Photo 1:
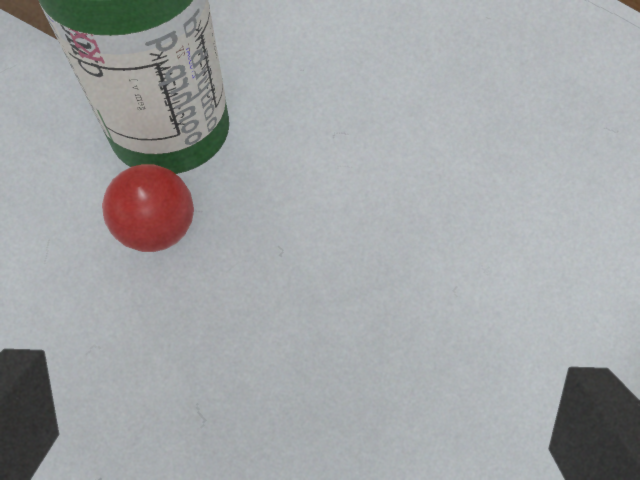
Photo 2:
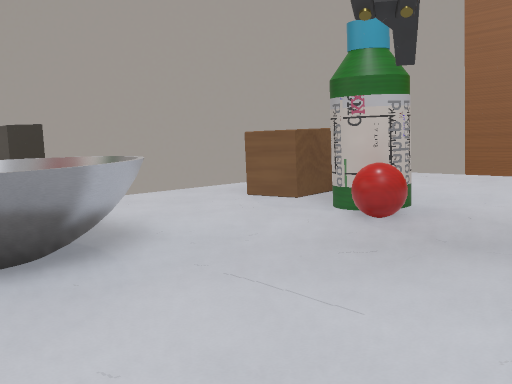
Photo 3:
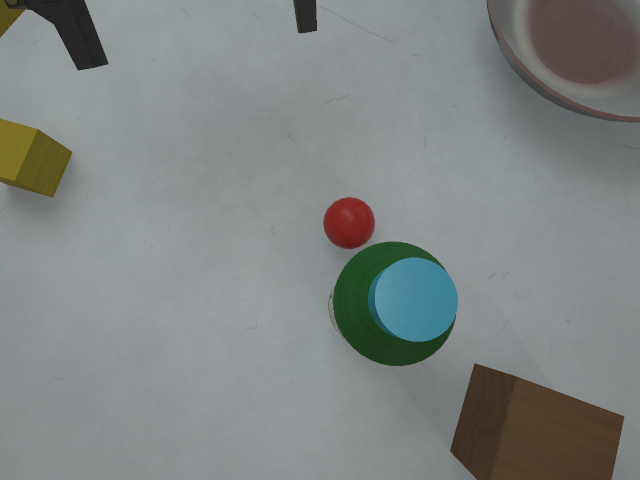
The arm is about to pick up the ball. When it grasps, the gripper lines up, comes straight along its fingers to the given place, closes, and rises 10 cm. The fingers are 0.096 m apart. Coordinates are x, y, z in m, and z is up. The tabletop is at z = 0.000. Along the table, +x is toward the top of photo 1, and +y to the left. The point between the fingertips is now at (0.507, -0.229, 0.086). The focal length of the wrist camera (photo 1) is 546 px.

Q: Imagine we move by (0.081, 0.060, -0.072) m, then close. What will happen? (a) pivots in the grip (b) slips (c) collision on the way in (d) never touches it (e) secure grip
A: e

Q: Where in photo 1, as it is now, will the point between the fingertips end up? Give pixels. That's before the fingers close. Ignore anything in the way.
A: (146, 220)

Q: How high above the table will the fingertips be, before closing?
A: 0.014 m

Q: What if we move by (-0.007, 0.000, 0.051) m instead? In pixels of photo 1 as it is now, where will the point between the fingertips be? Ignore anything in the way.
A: (309, 370)

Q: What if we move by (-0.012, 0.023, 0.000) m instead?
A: (178, 469)

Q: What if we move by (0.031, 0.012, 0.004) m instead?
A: (250, 247)

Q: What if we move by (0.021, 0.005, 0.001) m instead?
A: (284, 294)

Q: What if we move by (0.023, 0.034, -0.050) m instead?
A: (189, 357)

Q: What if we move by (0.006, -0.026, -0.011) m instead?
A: (427, 384)
